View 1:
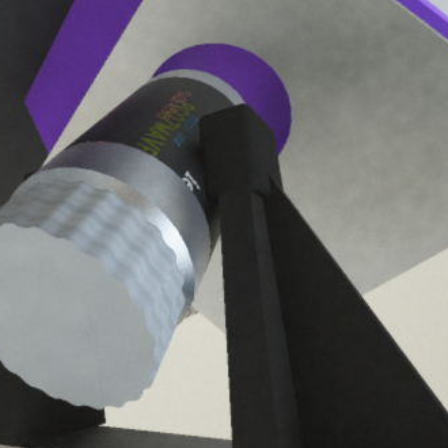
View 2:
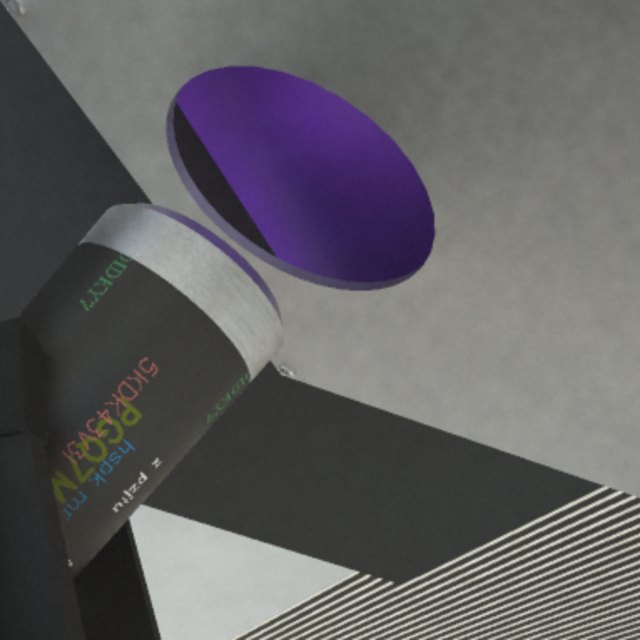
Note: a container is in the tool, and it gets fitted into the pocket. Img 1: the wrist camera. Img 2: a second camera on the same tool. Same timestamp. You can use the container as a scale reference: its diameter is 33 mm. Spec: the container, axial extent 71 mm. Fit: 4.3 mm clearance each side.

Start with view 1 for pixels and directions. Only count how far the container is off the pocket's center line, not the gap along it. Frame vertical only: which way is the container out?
Toward the top
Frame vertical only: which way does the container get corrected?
Toward the bottom
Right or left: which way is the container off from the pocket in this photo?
It's off to the left.
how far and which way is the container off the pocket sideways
2.5 mm left
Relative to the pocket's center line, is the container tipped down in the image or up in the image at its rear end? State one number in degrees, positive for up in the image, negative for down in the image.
0
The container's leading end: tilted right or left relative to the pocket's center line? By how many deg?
0 deg
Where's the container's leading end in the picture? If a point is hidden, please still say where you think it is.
[188, 132]
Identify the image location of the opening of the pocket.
[211, 119]
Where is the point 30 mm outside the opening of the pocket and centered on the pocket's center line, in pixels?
[180, 164]
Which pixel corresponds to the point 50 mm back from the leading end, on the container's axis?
[108, 239]
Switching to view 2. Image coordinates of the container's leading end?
[195, 274]
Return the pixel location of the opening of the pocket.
[281, 193]
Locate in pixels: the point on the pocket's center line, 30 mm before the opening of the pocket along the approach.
[142, 354]
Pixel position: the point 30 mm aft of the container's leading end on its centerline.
[65, 424]
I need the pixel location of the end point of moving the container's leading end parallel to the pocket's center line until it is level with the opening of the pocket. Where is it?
[265, 193]
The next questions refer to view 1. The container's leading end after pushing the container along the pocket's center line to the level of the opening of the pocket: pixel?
[203, 112]
